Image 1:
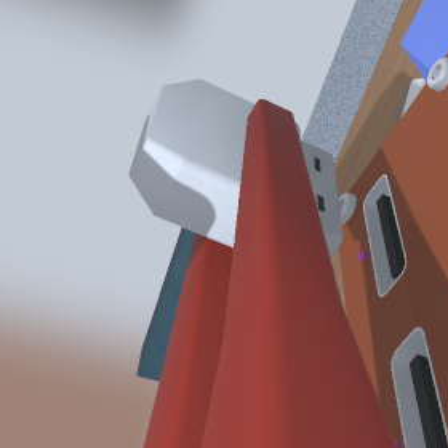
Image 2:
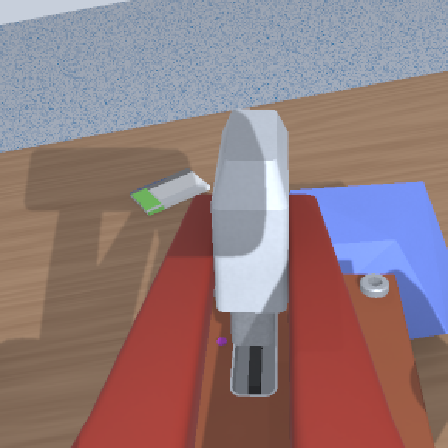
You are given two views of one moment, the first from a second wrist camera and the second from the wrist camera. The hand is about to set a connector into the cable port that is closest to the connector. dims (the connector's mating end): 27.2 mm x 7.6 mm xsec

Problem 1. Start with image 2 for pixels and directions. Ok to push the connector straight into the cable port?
Yes. It's lined up and straight, so guide it straight in.
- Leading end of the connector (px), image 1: (327, 207)
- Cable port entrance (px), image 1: (382, 231)
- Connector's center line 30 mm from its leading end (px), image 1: (176, 141)
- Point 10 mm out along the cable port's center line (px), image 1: (336, 210)
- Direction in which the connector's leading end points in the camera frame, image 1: [0.89, 0.40, 0.21]
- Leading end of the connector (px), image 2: (254, 297)
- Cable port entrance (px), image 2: (255, 342)
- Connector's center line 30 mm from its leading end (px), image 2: (252, 162)
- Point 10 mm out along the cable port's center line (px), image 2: (254, 304)
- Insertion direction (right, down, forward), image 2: [0.01, 0.86, 0.51]
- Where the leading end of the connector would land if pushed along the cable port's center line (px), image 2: (255, 342)
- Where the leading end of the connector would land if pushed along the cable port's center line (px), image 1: (383, 231)
